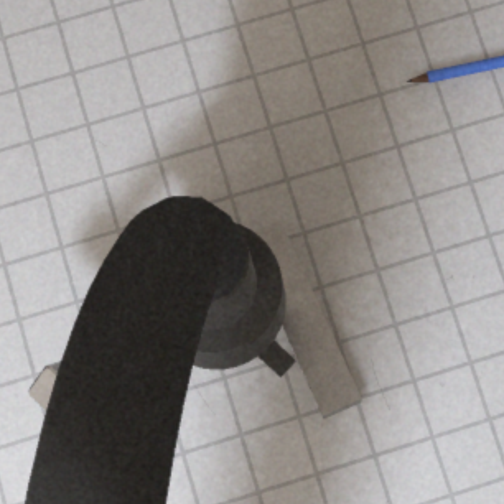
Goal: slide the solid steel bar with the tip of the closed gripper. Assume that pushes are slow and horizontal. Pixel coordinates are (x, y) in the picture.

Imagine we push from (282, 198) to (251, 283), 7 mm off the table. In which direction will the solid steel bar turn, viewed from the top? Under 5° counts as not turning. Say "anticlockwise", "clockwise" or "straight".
anticlockwise
